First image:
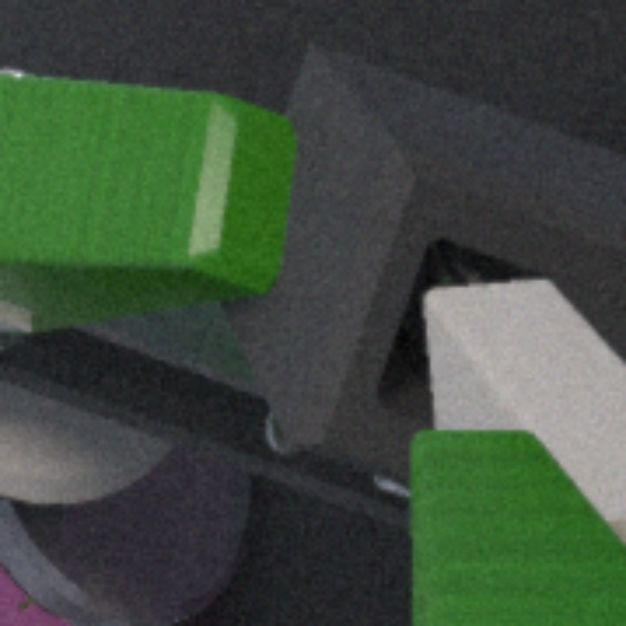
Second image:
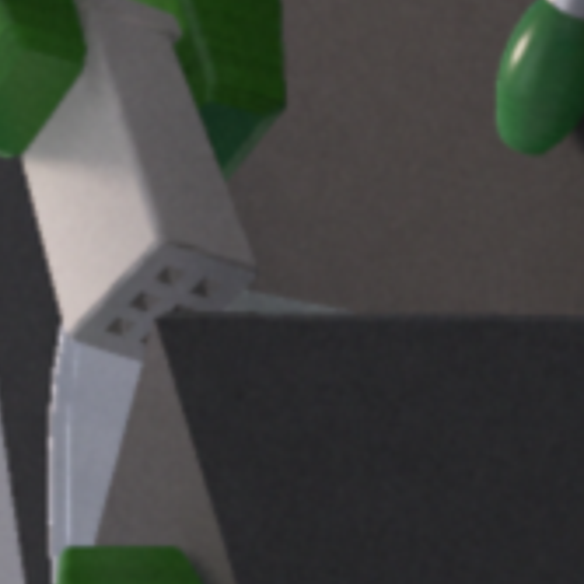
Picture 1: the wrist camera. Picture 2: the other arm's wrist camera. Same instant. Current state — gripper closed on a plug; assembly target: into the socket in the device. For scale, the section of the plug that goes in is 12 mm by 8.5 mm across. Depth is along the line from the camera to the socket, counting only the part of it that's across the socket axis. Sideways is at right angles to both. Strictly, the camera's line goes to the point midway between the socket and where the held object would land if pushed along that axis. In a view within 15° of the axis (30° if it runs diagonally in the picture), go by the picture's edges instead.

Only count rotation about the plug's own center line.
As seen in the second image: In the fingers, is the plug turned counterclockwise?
No

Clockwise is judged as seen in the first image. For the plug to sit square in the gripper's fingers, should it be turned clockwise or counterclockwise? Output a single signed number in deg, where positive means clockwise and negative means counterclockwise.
5

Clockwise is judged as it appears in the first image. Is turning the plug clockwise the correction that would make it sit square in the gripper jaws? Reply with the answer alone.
Yes

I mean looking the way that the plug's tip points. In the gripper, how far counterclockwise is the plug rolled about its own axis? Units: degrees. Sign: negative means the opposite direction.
5
